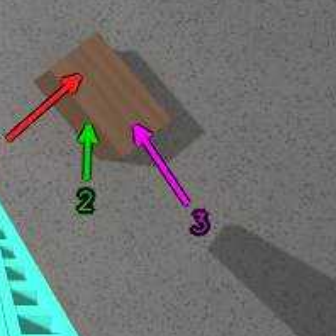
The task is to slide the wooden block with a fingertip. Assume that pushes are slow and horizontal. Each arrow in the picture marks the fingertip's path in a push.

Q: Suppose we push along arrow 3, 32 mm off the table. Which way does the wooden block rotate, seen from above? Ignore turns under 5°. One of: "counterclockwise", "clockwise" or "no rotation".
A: no rotation
